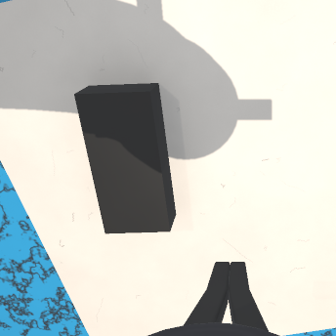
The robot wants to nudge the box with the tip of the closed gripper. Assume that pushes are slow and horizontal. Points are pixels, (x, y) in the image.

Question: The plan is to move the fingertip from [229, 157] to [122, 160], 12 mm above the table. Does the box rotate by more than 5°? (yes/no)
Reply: no
